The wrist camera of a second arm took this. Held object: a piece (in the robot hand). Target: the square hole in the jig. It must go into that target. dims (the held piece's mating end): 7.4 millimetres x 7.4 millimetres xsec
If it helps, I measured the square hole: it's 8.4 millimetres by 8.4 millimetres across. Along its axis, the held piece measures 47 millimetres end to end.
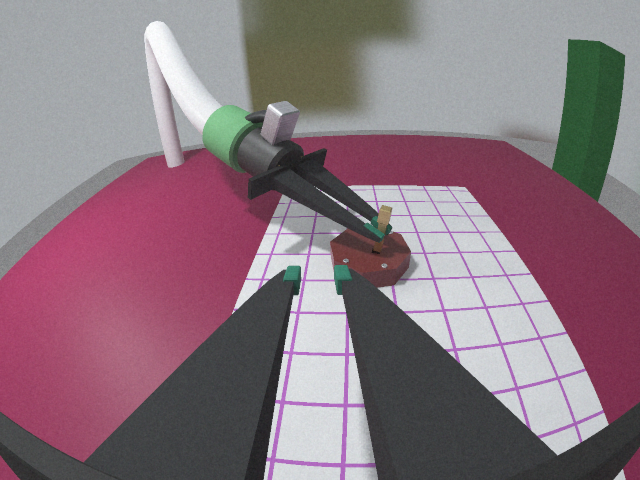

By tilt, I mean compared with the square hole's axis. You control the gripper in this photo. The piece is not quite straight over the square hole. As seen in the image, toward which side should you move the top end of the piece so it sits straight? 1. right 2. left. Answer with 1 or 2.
2
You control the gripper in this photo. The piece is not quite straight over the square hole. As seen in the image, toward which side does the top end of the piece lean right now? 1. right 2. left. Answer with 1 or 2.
1
